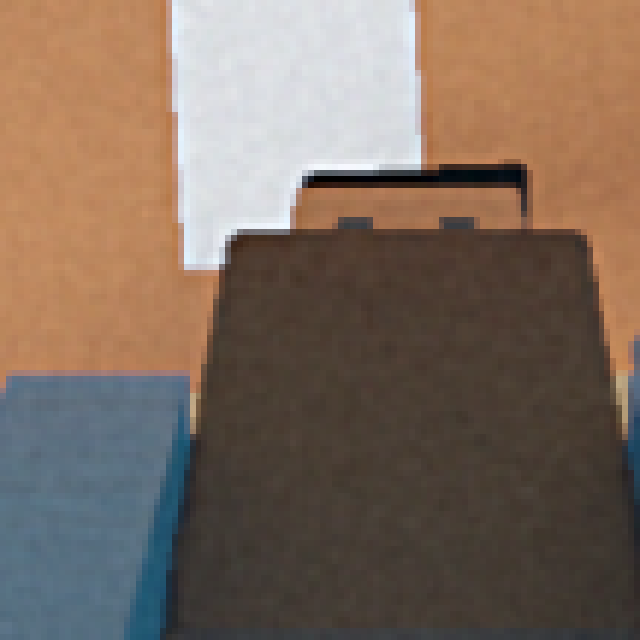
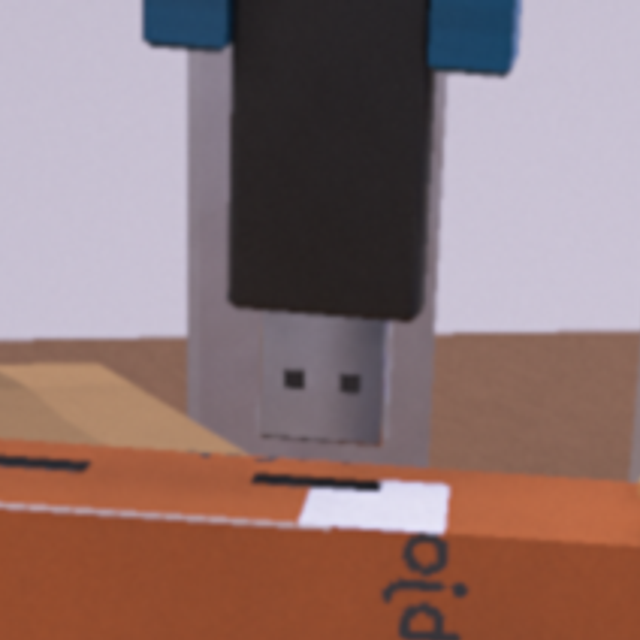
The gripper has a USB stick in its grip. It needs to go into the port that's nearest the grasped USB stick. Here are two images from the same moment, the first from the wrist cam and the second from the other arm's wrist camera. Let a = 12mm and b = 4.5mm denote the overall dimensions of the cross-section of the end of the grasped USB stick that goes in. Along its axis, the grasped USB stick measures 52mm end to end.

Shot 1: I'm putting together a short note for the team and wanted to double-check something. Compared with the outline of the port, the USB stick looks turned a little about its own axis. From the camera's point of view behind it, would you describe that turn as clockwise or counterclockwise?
Clockwise
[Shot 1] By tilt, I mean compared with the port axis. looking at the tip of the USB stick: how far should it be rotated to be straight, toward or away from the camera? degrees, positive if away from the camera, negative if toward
+2°
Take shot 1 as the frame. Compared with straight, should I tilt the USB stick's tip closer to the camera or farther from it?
Farther from the camera.
